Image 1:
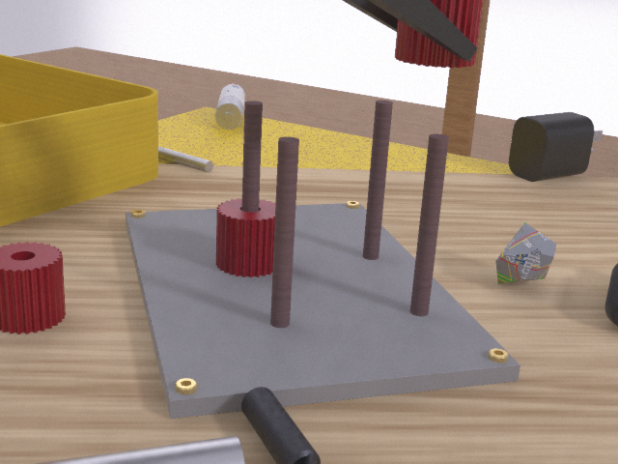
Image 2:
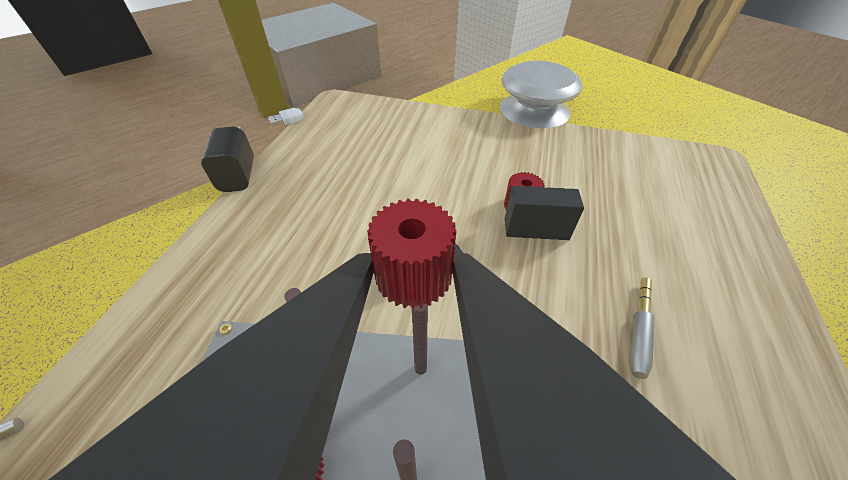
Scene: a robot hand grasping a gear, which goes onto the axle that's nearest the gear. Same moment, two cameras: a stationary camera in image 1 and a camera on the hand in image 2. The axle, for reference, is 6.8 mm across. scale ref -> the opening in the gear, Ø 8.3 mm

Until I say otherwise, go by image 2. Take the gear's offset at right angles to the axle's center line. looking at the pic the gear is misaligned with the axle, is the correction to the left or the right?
to the right

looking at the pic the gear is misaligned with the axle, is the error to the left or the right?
to the left

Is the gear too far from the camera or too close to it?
Too close to the camera, by 3.8 mm.

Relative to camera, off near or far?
Near
